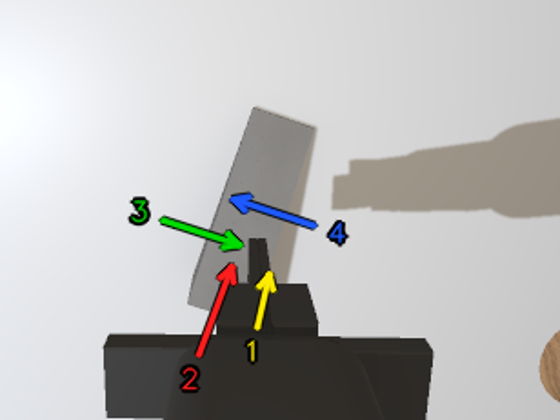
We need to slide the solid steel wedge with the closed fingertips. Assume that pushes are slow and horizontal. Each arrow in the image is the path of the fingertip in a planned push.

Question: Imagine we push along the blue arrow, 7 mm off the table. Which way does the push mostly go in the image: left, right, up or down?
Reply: left

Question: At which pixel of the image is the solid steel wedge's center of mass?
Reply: (243, 233)

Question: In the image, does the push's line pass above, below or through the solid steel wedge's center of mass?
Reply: Above it

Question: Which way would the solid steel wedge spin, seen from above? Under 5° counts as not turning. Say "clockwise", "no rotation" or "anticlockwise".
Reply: anticlockwise
